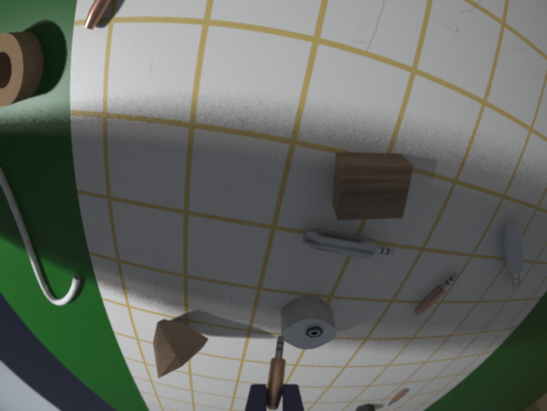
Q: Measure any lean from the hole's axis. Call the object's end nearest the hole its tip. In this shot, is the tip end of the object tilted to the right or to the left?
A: It's tilted to the right.
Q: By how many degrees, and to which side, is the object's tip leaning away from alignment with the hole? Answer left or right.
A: 6 degrees, right
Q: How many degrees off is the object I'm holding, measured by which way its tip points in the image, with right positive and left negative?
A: 6°
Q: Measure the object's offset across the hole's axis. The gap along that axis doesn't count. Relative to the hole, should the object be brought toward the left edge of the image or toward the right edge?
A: It should be brought toward the right edge.
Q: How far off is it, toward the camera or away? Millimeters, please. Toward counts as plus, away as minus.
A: +14.8 mm
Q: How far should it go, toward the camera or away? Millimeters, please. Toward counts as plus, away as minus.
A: -14.8 mm
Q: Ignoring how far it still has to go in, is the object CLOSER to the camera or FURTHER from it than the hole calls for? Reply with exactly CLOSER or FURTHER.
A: CLOSER
